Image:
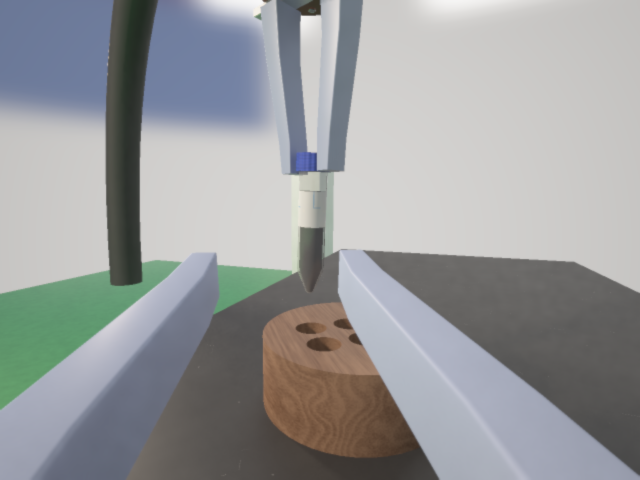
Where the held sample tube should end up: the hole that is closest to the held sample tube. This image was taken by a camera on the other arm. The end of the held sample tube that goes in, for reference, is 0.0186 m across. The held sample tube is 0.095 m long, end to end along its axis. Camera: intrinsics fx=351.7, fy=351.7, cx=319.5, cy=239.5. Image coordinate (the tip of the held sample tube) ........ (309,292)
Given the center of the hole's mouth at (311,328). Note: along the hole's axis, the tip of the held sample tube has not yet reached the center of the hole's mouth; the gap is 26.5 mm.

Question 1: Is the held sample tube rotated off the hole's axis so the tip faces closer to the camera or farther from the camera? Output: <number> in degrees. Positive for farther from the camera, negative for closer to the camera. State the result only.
+3

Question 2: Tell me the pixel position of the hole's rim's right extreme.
(326,327)

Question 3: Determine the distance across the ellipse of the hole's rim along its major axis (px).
31 px

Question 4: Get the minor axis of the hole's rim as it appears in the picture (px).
12 px

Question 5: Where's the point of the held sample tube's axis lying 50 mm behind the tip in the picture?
(311,221)

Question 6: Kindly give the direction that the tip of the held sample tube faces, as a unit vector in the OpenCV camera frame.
[-0.04, 0.99, 0.16]

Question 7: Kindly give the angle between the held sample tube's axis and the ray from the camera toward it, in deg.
72 degrees

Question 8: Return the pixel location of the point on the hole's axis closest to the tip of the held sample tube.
(311,291)

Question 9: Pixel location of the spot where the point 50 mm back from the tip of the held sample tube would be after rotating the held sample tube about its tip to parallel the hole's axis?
(309,221)

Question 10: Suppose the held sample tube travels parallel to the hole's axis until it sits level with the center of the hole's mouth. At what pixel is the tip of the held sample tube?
(309,328)
